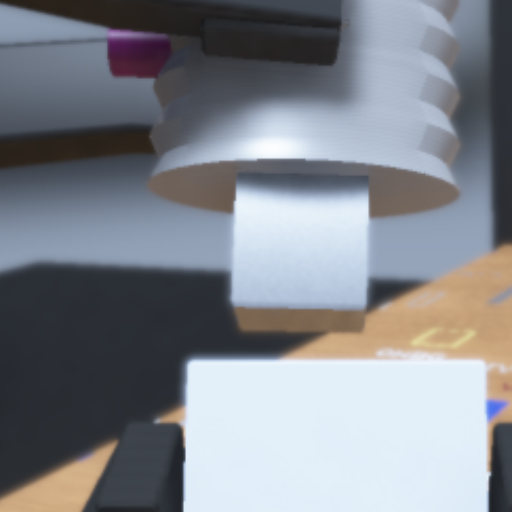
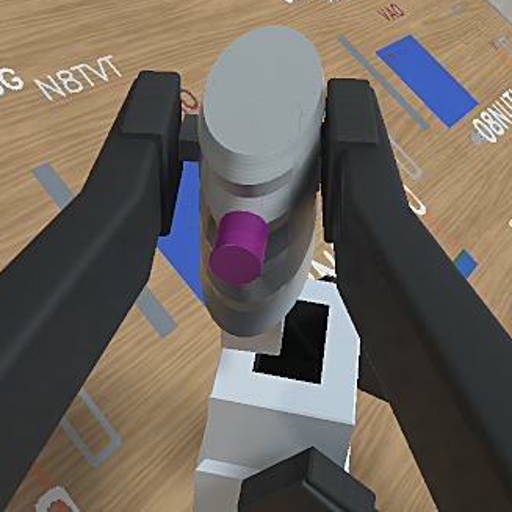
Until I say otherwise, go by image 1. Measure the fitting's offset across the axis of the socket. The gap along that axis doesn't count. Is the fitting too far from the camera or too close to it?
Too far from the camera, by 7 mm.
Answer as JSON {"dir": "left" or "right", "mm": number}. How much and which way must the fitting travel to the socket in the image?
{"dir": "right", "mm": 5}
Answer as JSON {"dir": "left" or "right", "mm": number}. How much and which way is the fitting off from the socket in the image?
{"dir": "left", "mm": 5}
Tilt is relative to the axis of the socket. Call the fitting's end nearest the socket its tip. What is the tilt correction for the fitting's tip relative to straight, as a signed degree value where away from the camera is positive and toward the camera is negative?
+3°
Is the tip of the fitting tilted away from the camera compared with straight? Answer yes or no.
no
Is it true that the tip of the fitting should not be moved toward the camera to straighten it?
Yes
